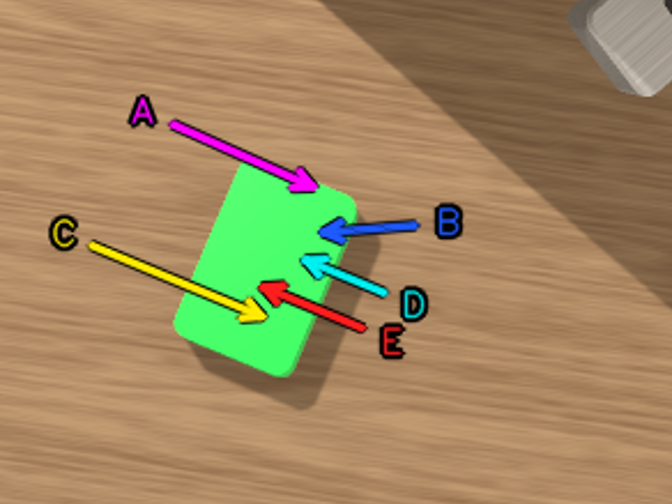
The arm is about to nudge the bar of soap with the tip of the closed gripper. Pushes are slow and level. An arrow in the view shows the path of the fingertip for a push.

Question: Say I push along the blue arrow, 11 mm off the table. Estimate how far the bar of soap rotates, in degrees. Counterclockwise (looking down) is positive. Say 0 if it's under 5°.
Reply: 15
